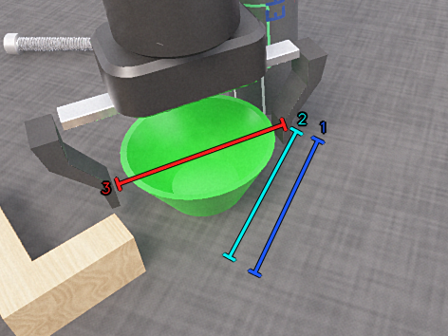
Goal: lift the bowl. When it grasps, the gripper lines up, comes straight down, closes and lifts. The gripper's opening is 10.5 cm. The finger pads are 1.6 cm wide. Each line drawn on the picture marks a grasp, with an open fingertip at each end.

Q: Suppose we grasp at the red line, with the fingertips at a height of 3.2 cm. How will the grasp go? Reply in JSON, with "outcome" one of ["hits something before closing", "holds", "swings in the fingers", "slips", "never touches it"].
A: {"outcome": "holds"}
